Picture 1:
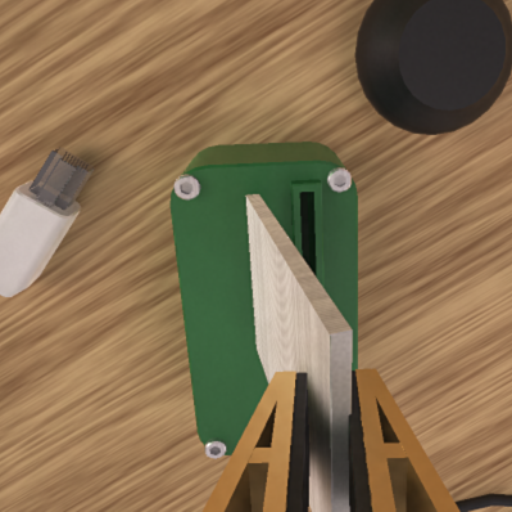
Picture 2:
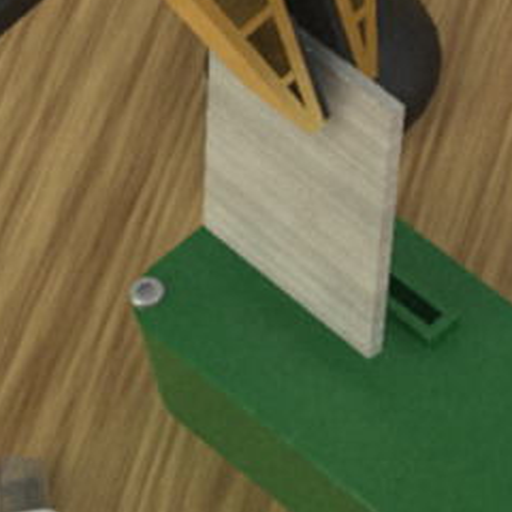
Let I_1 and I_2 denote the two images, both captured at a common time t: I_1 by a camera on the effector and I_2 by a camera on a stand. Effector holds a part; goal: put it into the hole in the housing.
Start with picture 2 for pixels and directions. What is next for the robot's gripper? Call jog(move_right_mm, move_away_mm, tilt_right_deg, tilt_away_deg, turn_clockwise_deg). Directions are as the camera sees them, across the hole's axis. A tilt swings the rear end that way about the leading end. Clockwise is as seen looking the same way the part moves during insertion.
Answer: jog(13.0, 7.0, -11, -5, 0)
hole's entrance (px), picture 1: [309, 271]
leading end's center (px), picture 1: [257, 274]
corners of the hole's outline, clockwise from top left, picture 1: [299, 192], [314, 191], [318, 342], [305, 343]
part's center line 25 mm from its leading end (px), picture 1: [278, 322]
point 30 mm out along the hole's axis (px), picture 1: [320, 326]
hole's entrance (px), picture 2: [352, 255]
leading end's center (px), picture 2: [291, 287]
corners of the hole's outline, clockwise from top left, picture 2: [263, 198], [277, 186], [443, 314], [429, 326]
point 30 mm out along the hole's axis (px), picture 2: [333, 162]
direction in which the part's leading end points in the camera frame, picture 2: [-0.17, 0.64, 0.74]
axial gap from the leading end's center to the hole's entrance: 3.0 mm
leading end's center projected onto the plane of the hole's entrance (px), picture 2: [293, 296]
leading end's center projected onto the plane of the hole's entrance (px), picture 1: [257, 270]
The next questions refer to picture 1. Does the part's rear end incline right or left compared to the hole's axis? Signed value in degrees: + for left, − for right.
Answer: -12
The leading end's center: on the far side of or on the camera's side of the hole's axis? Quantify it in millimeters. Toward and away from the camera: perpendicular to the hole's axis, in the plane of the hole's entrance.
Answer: 1.8 mm to the camera's side
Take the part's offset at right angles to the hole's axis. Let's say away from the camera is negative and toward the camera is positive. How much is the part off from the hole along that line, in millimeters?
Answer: +1.8 mm
